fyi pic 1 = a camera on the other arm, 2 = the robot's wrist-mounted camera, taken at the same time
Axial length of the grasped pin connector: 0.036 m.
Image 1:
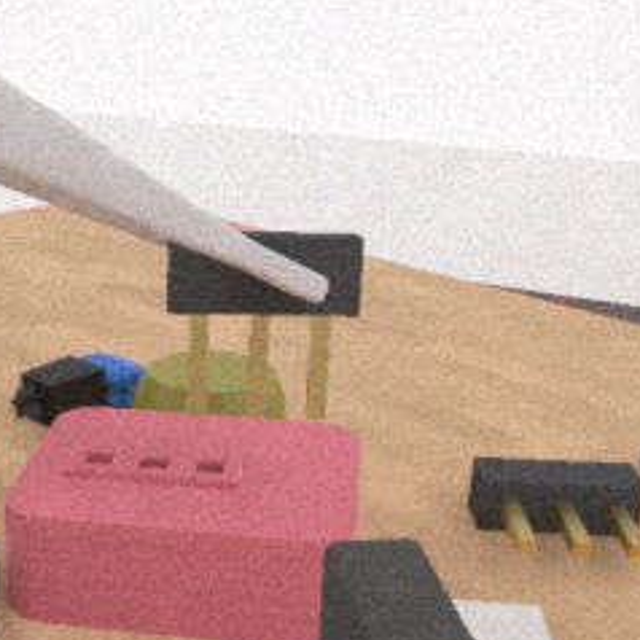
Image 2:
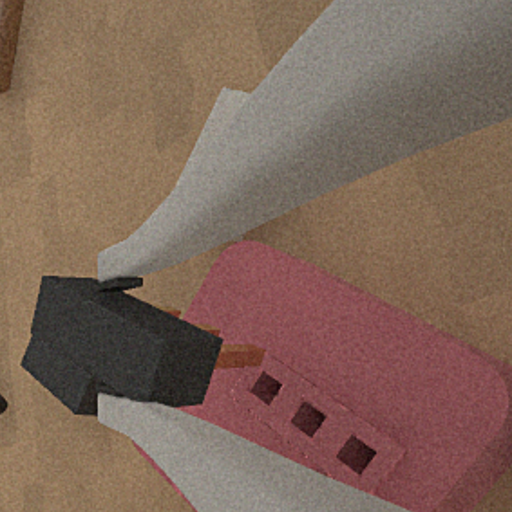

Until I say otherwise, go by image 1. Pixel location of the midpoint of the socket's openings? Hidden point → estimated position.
x=153, y=461
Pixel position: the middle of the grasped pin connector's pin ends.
x=255, y=416
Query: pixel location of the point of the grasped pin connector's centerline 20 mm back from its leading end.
x=259, y=317
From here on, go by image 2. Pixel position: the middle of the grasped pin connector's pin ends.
x=212, y=334
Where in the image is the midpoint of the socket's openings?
x=306, y=419
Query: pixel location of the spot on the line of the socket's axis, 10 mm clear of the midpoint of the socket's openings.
x=282, y=416
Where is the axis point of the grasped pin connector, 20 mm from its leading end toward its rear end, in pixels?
x=148, y=335
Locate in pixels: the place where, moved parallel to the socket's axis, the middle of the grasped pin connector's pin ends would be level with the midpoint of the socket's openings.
x=248, y=342
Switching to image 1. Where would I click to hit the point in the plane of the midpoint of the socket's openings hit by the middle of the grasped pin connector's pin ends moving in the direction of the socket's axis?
x=251, y=481
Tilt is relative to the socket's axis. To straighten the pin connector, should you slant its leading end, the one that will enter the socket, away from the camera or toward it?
away
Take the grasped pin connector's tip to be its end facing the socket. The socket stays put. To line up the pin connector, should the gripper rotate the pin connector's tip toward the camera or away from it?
Rotate the tip 9° away from the camera.
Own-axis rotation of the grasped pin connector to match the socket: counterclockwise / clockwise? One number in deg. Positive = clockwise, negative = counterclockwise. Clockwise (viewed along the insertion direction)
9
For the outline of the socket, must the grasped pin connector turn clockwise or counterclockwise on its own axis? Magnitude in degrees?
9° clockwise
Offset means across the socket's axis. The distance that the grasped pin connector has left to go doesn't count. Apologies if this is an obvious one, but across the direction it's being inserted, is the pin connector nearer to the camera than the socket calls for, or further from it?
nearer
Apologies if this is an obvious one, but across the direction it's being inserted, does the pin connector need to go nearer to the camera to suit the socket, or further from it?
further
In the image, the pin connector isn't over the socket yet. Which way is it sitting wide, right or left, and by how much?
Right, 21 mm
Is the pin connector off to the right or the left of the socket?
It's off to the right.
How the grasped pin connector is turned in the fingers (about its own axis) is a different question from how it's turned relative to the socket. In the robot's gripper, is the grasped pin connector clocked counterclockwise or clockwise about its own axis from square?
Clockwise
